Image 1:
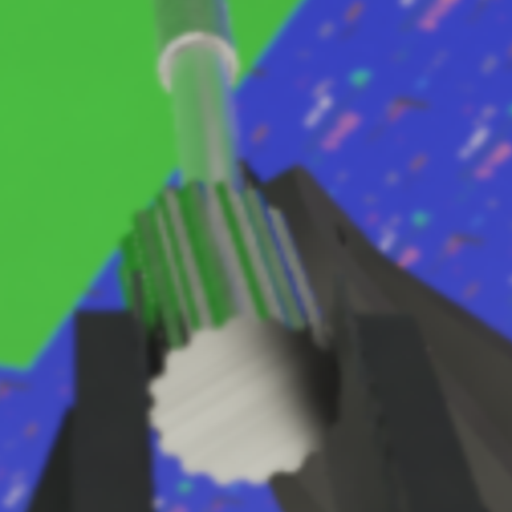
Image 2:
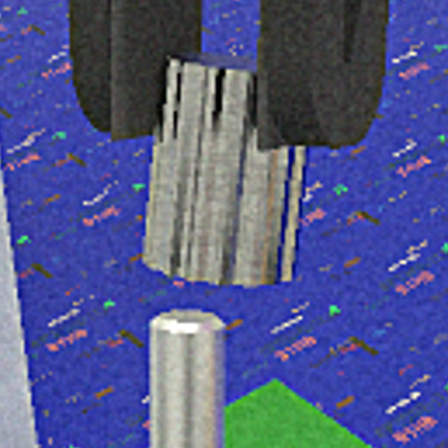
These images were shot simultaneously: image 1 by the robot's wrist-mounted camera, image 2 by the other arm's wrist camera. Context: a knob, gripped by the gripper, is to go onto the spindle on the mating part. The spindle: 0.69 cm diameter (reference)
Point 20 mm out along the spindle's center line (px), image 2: (189, 102)
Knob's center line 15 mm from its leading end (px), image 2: (233, 119)
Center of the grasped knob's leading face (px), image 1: (204, 256)
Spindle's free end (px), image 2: (187, 316)
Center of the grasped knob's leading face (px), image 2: (218, 267)

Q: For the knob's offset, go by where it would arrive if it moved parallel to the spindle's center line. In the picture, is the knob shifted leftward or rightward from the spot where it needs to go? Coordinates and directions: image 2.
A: It's shifted rightward.

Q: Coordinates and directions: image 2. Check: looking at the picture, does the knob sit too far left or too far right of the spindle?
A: Too far right
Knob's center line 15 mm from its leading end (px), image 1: (234, 357)
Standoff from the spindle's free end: 2.3 mm
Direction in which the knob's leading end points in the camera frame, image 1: [-0.07, -0.33, 0.94]
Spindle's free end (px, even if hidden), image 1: (239, 366)

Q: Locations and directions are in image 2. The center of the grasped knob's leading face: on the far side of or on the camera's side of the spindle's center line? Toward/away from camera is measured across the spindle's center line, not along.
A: Far side

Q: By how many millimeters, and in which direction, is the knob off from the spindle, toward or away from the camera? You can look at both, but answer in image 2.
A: 13.0 mm away from the camera

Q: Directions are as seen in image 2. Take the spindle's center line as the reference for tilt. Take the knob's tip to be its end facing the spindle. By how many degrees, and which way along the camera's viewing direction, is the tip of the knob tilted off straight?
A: 2.5° away from the camera

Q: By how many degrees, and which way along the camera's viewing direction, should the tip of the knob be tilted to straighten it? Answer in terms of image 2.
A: 2.5° toward the camera
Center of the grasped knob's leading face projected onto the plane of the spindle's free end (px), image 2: (218, 290)
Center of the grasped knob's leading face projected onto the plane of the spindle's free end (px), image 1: (202, 241)

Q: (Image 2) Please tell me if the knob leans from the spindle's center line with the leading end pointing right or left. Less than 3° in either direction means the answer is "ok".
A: Left
